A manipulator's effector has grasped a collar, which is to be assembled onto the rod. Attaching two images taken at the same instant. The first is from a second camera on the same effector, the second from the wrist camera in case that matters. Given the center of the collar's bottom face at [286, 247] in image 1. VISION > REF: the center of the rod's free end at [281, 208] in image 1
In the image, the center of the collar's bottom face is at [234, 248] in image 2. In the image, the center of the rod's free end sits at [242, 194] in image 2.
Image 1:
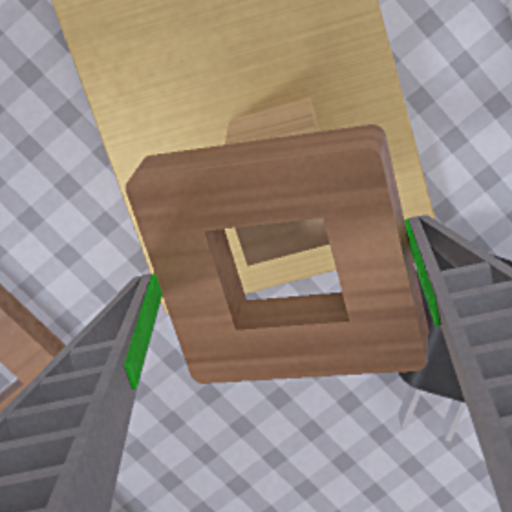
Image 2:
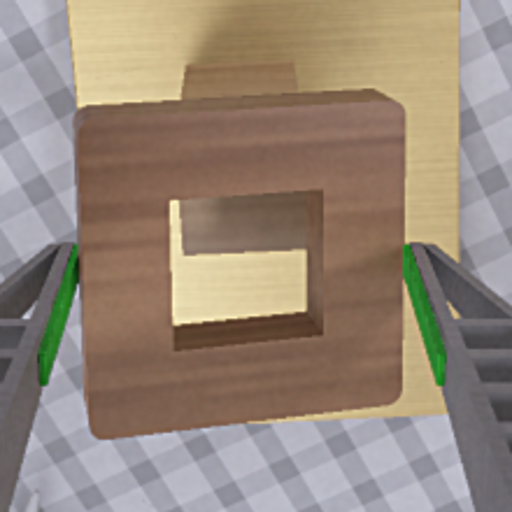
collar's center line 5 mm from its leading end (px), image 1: [281, 263]
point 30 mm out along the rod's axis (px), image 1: [280, 275]
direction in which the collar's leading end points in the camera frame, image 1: [0.19, -0.42, 0.89]
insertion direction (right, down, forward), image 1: [0.00, -0.27, 0.96]
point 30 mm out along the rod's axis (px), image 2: [242, 281]
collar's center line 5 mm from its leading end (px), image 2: [242, 260]
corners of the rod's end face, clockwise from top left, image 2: [173, 136], [304, 130], [309, 249], [182, 256]
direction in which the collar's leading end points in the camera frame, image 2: [-0.22, -0.17, 0.96]
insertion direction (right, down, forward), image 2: [0.00, -0.29, 0.96]
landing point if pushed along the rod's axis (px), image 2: [235, 194]
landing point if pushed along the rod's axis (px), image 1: [286, 207]
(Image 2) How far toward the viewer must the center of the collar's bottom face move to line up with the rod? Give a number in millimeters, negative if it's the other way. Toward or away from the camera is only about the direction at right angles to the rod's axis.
0
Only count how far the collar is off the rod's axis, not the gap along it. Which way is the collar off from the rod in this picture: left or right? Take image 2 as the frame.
left
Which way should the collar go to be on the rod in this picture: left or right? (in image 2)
right
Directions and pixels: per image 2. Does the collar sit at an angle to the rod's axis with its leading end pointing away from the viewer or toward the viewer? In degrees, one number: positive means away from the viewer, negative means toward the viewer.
7
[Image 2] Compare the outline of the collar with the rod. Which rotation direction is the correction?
Counterclockwise
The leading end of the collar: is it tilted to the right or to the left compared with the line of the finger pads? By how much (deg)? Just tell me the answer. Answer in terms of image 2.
13 degrees left
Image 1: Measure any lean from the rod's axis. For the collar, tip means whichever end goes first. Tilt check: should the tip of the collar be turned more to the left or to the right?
left
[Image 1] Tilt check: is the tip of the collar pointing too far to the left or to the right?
right
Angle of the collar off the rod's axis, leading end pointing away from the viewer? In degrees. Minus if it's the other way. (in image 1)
-9
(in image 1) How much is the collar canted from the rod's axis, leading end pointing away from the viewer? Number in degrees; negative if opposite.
-9
